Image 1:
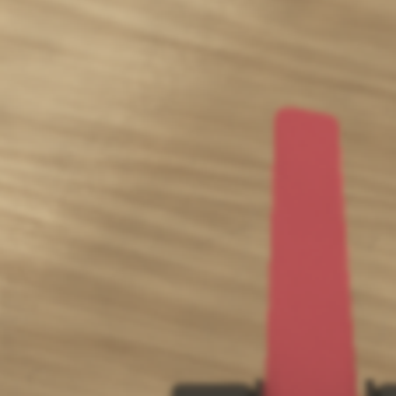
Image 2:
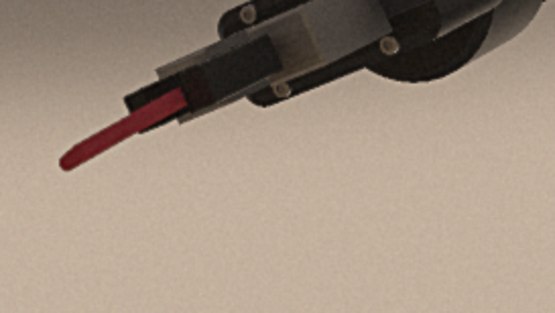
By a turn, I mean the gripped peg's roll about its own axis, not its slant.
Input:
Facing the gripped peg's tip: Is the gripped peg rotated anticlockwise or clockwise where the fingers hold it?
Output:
Anticlockwise
